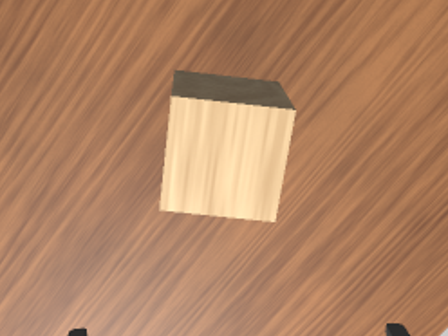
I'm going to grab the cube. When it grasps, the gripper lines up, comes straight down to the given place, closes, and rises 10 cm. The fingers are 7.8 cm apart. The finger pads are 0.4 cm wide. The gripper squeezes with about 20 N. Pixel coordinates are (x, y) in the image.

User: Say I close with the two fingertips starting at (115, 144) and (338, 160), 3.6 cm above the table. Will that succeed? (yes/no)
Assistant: yes
